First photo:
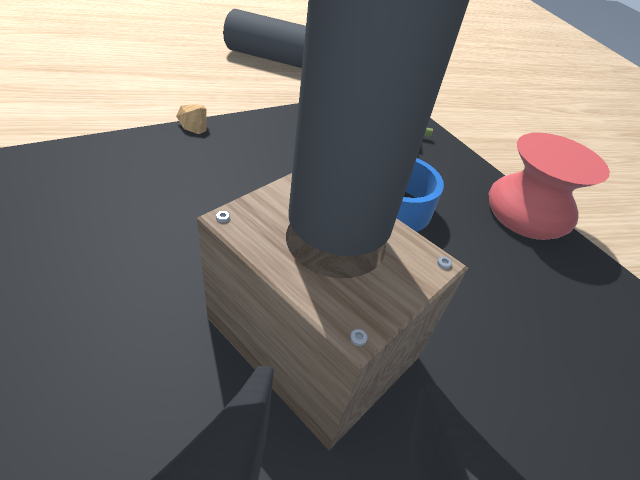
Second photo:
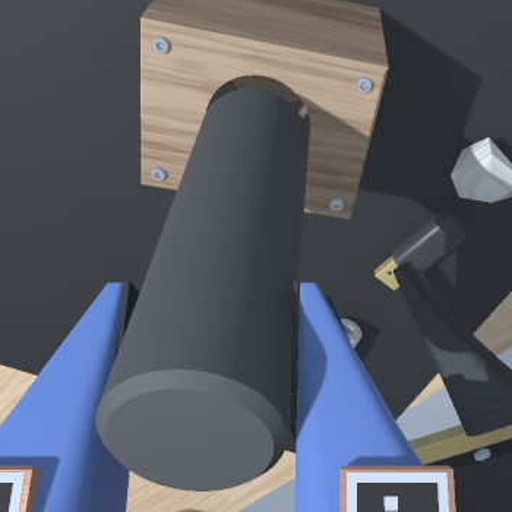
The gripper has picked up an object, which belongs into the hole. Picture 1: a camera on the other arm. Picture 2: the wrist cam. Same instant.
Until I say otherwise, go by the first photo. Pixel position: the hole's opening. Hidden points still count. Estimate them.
(336, 239)
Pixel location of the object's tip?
(339, 222)
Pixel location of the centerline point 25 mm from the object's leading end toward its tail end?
(355, 147)
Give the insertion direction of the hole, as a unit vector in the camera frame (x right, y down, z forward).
[-0.12, 0.70, 0.70]
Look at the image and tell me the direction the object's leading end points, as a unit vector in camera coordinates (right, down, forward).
[-0.12, 0.70, 0.70]
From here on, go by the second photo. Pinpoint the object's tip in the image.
(255, 138)
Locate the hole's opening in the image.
(258, 126)
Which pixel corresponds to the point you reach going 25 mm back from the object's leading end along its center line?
(245, 184)
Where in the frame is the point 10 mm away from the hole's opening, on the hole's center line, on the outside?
(254, 143)
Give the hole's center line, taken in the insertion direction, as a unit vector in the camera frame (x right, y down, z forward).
[0.00, -0.66, 0.75]
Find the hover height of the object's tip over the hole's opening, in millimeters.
6.9
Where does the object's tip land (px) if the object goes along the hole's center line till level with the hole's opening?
(258, 126)
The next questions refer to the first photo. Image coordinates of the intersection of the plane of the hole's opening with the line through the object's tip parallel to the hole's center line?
(336, 239)
